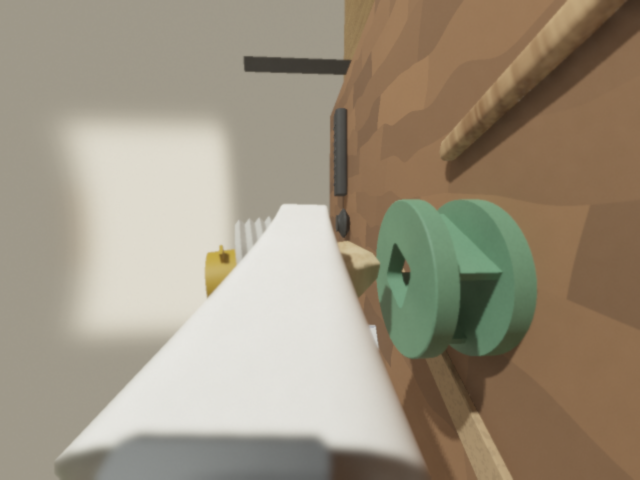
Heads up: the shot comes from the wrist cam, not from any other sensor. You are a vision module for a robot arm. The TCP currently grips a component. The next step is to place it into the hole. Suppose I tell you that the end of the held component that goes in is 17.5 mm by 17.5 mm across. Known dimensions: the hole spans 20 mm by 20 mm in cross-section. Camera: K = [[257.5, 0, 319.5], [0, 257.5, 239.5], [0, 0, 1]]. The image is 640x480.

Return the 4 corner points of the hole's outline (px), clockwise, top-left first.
[394, 239], [412, 271], [400, 312], [386, 277]
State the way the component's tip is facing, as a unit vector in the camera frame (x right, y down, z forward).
[0.96, -0.12, 0.26]
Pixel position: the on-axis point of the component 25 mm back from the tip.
[315, 275]
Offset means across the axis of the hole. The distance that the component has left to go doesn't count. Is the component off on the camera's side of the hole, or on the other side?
the other side
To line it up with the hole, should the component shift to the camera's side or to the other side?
the camera's side
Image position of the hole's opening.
[397, 274]
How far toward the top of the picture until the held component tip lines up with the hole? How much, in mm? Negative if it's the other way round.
-3.8
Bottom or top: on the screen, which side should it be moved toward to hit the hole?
bottom
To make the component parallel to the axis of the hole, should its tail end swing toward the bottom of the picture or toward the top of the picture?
Up
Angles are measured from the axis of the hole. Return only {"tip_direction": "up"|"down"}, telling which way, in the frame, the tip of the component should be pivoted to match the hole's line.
{"tip_direction": "down"}
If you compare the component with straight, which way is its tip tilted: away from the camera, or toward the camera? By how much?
Away from the camera, 10 degrees
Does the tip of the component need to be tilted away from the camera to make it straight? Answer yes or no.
no
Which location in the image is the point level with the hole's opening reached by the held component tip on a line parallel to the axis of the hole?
[393, 265]
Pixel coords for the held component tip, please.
[374, 265]
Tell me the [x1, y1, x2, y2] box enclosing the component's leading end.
[368, 251, 380, 279]
